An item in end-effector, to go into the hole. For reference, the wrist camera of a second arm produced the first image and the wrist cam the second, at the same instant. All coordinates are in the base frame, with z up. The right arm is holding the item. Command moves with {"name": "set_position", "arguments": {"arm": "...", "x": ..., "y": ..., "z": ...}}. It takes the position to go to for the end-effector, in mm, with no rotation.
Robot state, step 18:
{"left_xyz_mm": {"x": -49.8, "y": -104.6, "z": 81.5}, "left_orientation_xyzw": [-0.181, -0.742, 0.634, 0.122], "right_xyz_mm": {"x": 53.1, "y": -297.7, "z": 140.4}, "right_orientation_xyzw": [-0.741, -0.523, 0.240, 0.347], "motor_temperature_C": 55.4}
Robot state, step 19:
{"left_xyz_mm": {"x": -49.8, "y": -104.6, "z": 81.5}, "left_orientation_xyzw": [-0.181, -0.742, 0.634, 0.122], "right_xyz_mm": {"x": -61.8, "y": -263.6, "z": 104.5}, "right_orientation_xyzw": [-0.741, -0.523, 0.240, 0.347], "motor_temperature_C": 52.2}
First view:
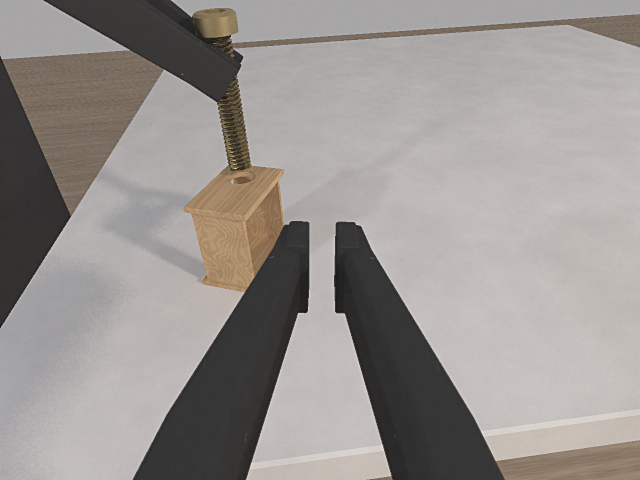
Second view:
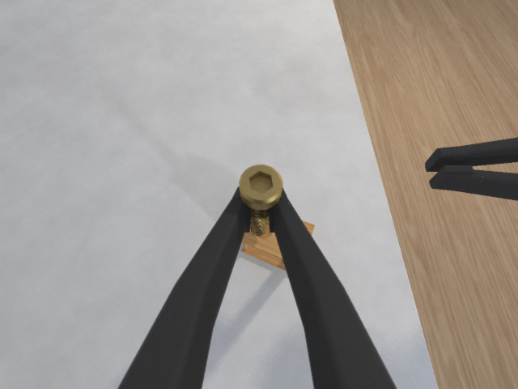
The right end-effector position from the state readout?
{"x": -61.8, "y": -263.6, "z": 104.5}
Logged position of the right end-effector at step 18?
{"x": 53.1, "y": -297.7, "z": 140.4}
